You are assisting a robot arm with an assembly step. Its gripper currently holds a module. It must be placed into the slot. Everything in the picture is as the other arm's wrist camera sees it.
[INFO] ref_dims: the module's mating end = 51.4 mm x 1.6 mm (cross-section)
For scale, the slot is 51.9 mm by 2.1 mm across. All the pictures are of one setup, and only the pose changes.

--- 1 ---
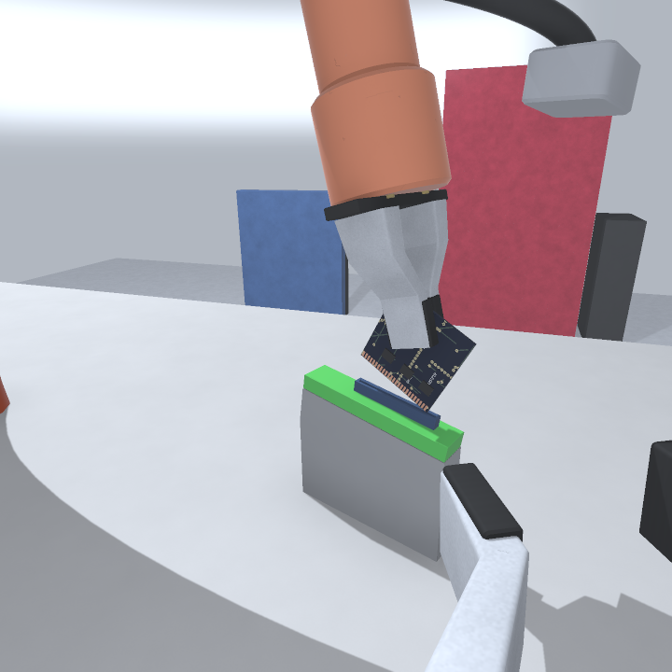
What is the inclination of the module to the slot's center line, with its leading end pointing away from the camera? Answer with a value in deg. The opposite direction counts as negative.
8
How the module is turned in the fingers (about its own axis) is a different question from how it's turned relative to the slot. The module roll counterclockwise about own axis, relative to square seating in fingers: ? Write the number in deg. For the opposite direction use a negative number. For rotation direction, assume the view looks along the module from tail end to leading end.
0
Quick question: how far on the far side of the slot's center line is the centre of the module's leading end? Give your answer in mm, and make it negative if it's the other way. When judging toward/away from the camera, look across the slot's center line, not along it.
1
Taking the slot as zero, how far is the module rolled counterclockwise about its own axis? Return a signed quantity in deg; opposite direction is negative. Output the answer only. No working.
0
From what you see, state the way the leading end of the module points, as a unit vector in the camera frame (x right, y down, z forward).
[-0.36, 0.74, 0.57]

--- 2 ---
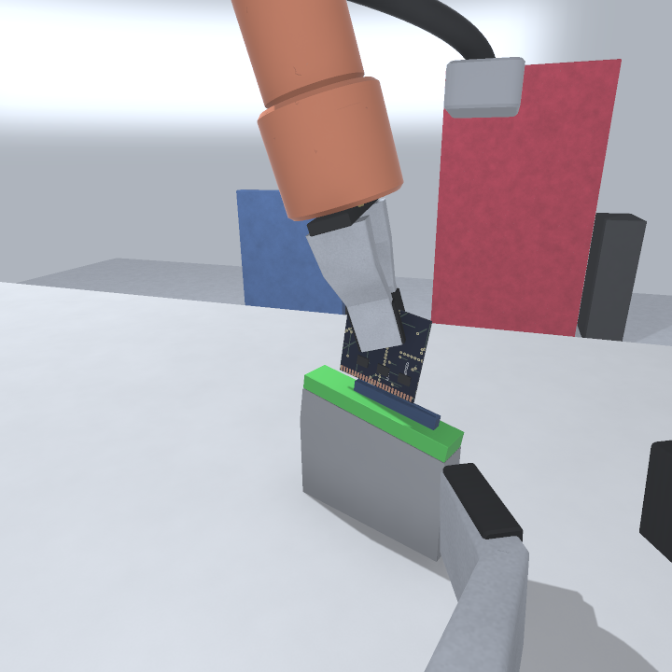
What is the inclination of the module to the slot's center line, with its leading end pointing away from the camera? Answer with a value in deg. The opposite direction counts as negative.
2
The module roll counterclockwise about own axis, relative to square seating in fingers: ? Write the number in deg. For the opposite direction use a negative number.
-22
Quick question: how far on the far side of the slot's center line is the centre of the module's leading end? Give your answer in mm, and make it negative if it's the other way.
8
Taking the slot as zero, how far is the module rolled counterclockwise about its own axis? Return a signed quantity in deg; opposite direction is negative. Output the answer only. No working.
4
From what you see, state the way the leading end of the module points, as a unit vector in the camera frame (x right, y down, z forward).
[-0.11, 0.88, 0.45]

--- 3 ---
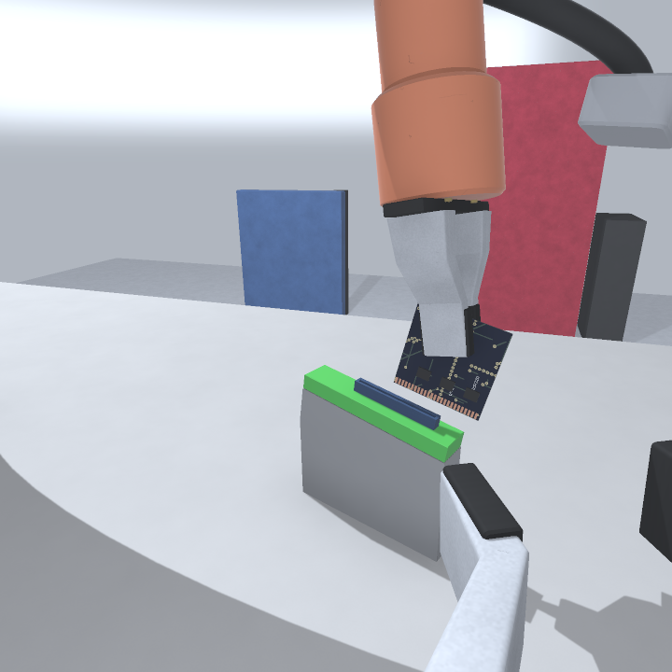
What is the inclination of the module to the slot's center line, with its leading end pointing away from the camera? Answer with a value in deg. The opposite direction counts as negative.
-3
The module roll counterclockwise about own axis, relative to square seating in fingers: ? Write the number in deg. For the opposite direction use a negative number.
6
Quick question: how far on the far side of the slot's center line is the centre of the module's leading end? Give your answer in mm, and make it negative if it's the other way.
-4
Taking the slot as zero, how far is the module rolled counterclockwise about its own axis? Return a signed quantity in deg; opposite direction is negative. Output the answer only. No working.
8
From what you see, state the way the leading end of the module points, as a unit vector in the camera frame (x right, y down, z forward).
[-0.22, 0.90, 0.39]

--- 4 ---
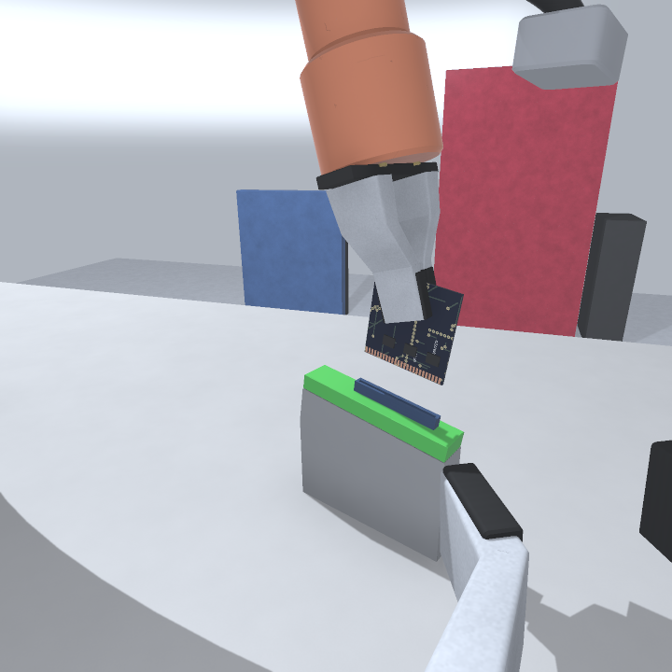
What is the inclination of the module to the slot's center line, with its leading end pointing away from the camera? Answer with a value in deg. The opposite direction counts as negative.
0
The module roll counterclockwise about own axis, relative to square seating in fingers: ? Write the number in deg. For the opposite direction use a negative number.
-3
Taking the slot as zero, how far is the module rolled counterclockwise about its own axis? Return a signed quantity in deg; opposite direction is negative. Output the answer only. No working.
0
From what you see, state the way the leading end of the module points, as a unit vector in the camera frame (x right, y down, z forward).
[-0.10, 0.90, 0.43]

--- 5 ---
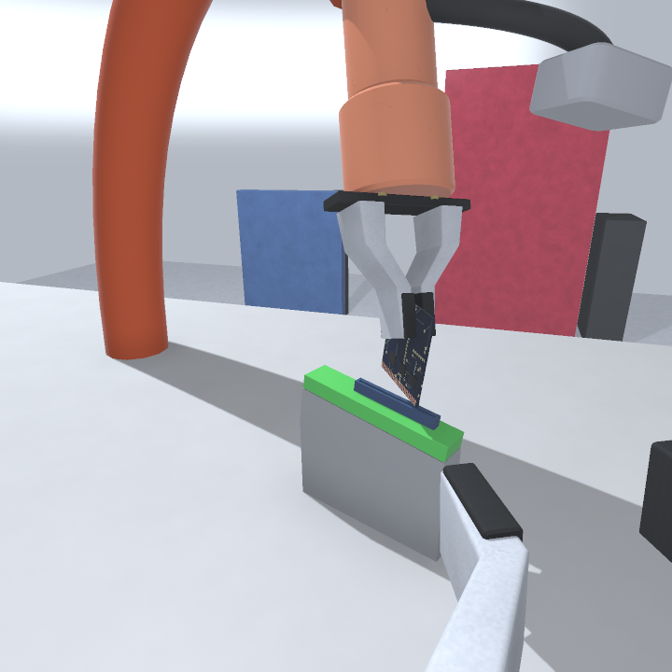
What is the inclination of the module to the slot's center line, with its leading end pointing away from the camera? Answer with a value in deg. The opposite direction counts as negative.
-3
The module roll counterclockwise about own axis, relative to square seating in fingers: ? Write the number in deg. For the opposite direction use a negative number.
-8
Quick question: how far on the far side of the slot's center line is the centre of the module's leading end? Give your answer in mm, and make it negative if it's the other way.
8
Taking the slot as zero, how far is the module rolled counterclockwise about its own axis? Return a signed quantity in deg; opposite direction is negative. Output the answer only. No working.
-35
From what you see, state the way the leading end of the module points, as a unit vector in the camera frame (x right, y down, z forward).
[-0.11, 0.92, 0.38]

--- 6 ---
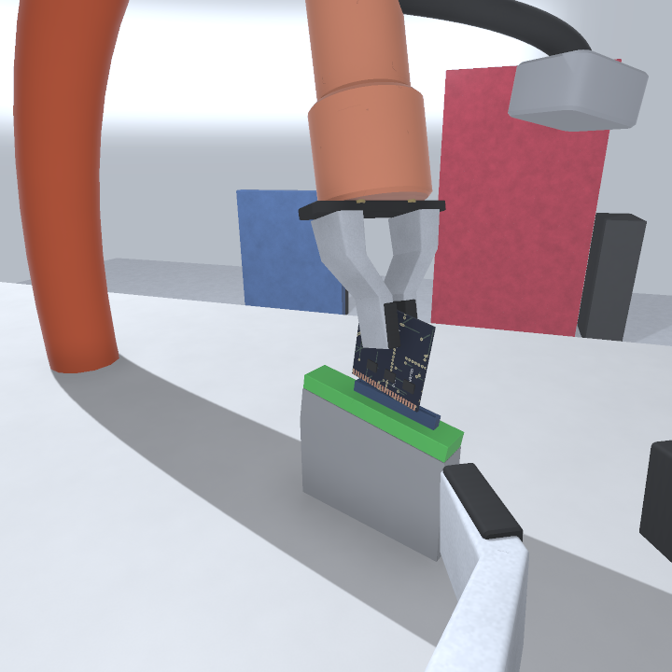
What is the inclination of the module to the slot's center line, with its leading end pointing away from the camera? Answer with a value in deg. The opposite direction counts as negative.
0
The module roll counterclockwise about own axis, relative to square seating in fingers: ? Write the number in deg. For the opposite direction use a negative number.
11
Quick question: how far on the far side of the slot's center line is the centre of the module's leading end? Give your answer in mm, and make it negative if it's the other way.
3
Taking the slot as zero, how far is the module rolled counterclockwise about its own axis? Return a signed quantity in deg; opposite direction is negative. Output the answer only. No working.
-8
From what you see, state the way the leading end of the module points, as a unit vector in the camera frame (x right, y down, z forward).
[-0.10, 0.90, 0.42]

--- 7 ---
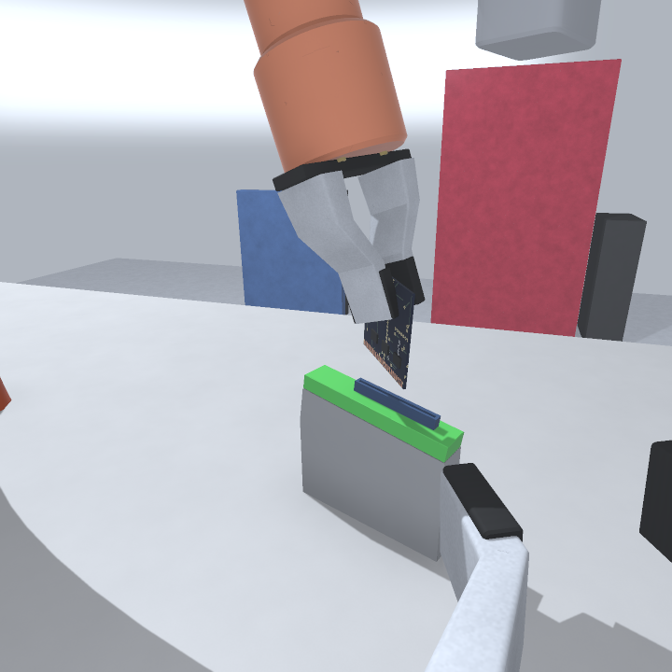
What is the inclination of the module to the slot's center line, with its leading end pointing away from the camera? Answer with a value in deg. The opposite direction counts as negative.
3
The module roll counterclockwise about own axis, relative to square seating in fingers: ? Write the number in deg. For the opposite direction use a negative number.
-31
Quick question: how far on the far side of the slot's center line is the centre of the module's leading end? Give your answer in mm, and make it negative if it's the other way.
-8
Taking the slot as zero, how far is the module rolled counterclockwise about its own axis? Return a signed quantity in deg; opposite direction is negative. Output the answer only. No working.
-31
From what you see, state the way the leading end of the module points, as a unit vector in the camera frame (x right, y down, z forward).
[-0.02, 0.89, 0.46]

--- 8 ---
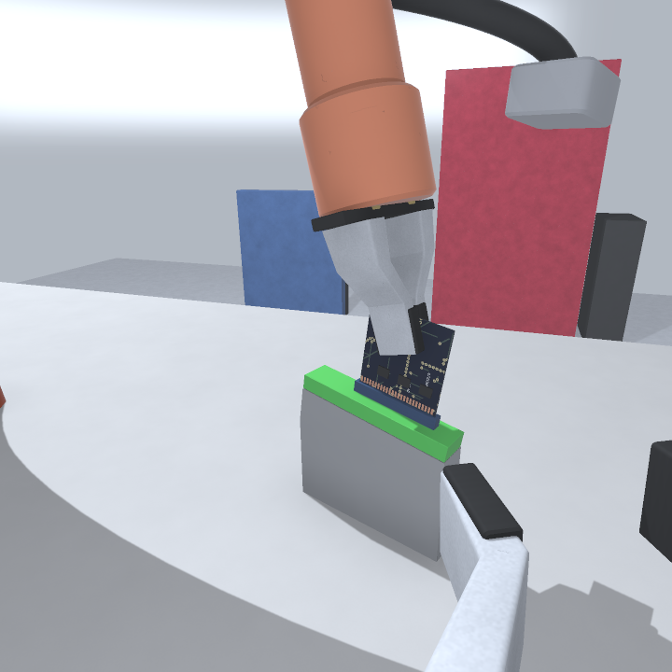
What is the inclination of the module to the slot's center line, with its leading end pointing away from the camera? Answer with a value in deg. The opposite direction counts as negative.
0
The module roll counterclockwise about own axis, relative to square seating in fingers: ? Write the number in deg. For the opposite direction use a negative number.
0
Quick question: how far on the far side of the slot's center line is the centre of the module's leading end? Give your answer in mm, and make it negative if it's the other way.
0
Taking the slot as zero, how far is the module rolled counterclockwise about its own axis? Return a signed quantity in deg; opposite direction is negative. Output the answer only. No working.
0
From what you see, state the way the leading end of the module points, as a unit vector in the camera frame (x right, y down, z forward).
[-0.10, 0.90, 0.42]
